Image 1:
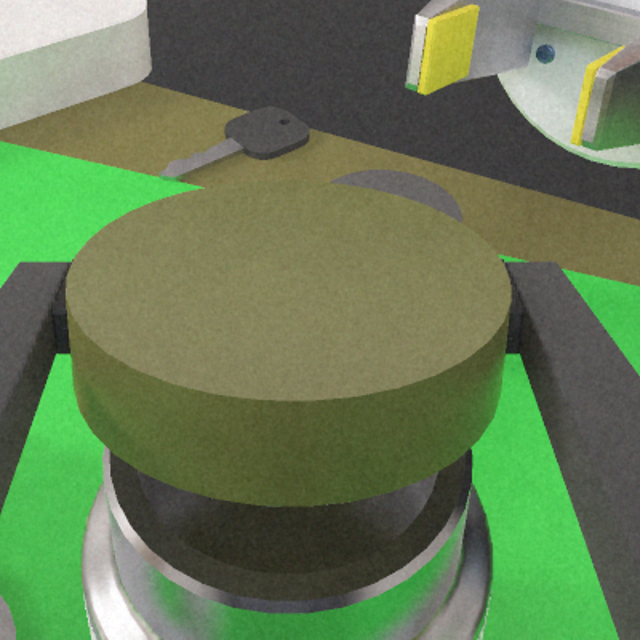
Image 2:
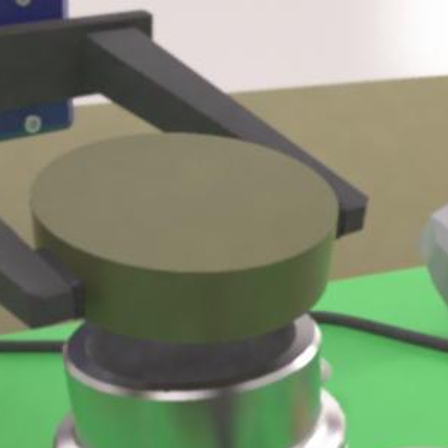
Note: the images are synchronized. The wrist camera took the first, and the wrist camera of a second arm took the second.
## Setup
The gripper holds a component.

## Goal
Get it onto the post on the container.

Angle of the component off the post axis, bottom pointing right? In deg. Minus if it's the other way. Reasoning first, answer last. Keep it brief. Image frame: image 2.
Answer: Bottom at (185, 261)
10 mm back along its center line: (186, 215)
If it were straight, that would be at (180, 212)
The difference has a component of 5.3 px right
At about 5.18 px/mm, that's 5.3 / 5.18 = 1.0 mm
Its back end leans asin(1.0 / 10) = 6° that way, so its bottom points left
=> -6
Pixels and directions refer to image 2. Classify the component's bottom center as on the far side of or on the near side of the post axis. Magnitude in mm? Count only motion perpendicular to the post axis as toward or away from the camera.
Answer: 0.0 mm
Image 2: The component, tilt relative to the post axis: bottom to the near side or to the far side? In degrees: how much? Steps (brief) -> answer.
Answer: If it were straight, the component would be seen about 71° from end-on
It's seen about 61° from end-on
Its back end leans 71 - 61 = 10° to the near side, so its bottom points to the far side
=> 10° to the far side
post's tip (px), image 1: (287, 438)
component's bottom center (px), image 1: (287, 361)
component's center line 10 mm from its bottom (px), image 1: (288, 298)
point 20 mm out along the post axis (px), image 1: (288, 340)
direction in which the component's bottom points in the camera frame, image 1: [-0.01, 0.92, 0.39]
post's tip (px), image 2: (191, 334)
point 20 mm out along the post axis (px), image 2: (182, 241)
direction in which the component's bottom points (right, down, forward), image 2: [-0.08, 0.75, 0.66]
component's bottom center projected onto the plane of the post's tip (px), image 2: (191, 334)
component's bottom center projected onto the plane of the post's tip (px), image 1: (287, 438)
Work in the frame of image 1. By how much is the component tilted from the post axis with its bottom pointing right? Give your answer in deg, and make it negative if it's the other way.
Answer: 0
